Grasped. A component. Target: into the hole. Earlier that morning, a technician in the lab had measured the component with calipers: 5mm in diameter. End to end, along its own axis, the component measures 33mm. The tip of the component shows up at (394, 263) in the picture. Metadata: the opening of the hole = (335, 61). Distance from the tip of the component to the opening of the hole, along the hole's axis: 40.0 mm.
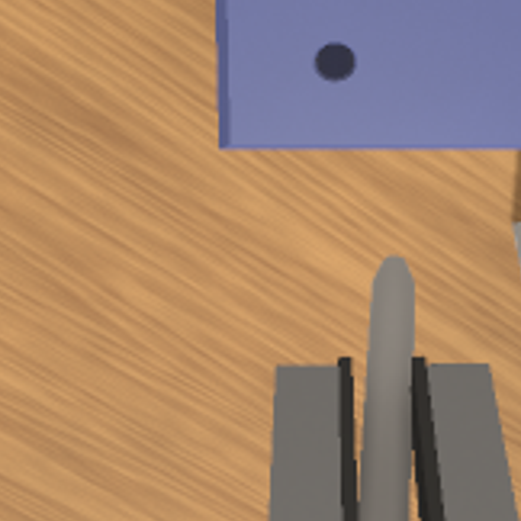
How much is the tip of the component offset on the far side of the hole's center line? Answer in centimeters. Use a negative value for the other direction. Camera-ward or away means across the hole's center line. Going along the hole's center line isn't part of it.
+0.52
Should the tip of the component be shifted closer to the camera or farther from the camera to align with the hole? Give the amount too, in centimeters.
0.52 cm closer
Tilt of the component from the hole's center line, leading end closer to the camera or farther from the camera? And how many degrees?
14° closer
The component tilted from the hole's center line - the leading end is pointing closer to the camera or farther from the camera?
closer
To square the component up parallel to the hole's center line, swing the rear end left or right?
right
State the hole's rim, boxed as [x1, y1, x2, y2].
[315, 44, 354, 79]
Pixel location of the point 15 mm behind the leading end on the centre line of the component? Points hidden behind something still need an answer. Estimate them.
(389, 385)
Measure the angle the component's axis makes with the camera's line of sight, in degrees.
53
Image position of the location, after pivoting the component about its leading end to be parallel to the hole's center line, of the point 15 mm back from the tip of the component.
(405, 359)
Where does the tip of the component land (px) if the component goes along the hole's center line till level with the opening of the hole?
(375, 90)
